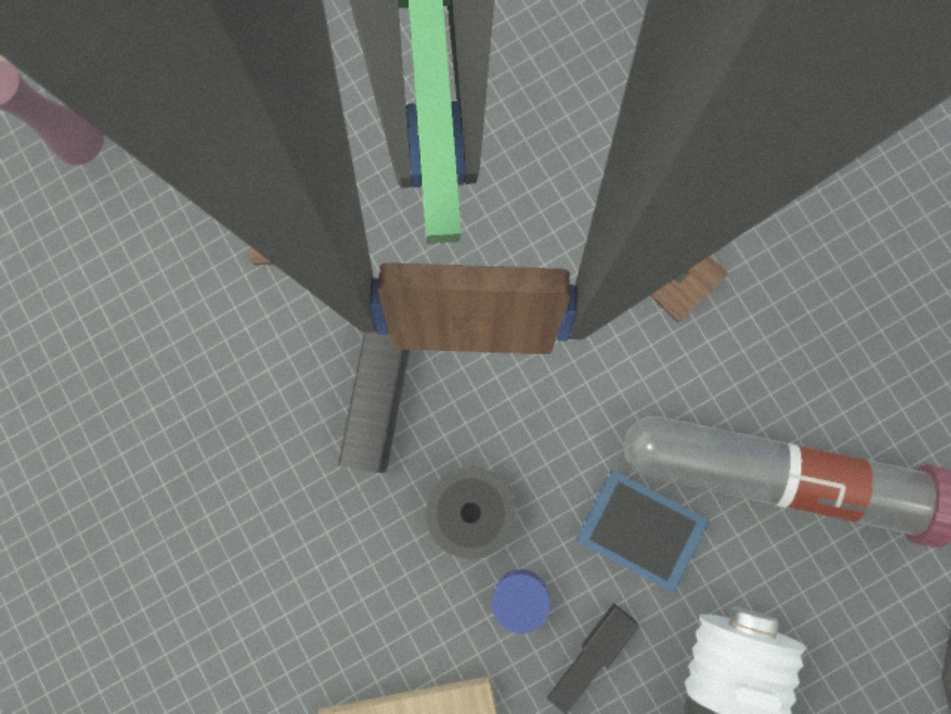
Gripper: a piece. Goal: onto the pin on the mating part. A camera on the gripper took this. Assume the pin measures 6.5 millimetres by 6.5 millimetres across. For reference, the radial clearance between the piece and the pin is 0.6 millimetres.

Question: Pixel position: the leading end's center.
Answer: [473, 301]
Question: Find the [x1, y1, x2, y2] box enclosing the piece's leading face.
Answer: [378, 261, 571, 333]
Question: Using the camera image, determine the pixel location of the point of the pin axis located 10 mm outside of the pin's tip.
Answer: [447, 290]
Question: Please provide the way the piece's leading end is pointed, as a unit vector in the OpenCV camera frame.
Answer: [0.03, -0.95, 0.31]
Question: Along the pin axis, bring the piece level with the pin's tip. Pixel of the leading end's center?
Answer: [468, 239]
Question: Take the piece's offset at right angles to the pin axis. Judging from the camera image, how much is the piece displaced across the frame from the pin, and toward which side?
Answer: 5 mm toward the right
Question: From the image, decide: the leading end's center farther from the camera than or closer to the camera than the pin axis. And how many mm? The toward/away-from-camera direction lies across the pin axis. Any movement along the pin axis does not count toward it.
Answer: 2 mm farther
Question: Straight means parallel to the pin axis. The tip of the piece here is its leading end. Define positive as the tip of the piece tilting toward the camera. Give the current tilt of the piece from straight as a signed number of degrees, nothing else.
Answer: -12.5
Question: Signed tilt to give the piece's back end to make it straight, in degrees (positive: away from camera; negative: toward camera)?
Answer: +12.5°
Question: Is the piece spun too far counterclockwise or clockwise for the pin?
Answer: Counterclockwise
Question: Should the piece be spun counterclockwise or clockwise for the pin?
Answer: Clockwise
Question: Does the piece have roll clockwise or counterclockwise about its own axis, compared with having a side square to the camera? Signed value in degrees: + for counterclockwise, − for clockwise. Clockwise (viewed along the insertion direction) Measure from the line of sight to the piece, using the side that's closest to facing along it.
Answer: 0.0
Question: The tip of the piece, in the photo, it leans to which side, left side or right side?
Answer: right
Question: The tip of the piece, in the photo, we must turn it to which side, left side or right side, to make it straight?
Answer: left
